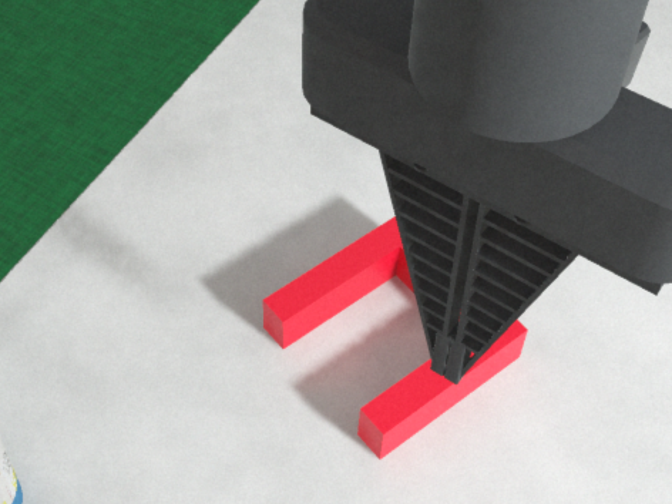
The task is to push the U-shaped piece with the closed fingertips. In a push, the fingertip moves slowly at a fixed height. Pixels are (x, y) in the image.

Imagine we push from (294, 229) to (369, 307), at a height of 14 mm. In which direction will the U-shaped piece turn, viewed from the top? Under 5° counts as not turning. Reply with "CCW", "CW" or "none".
CCW
